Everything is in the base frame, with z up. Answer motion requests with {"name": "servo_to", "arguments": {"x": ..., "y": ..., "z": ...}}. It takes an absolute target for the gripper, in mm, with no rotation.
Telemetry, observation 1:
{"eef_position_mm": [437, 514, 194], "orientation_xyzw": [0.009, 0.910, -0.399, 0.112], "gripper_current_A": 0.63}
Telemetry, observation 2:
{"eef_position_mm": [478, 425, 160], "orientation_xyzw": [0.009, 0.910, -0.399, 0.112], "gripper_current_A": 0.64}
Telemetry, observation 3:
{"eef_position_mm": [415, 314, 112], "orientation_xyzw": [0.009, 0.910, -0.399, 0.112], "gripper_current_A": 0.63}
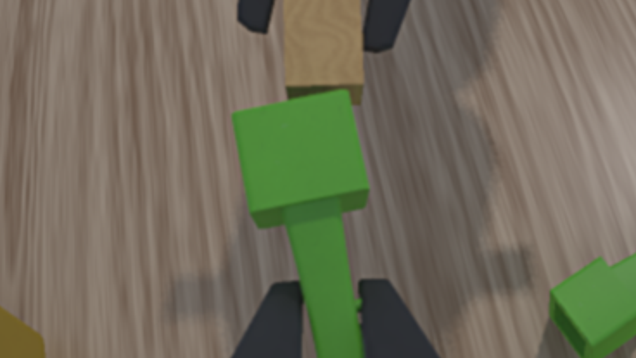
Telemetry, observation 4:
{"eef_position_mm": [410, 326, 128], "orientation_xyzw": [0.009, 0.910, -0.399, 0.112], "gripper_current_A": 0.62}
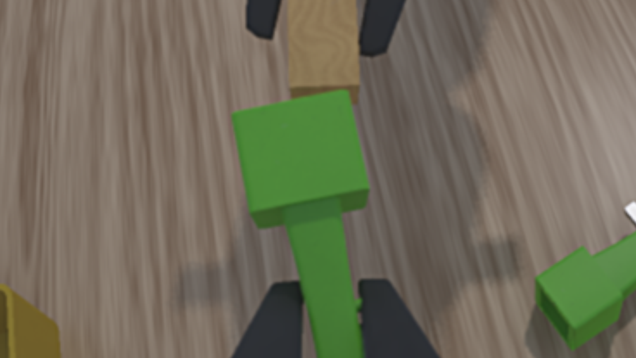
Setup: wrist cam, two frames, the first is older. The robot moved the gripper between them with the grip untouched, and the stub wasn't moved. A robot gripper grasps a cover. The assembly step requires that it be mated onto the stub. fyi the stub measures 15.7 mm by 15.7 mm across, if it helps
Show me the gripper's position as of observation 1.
[437, 514, 194]

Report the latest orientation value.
[0.009, 0.910, -0.399, 0.112]

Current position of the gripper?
[410, 326, 128]
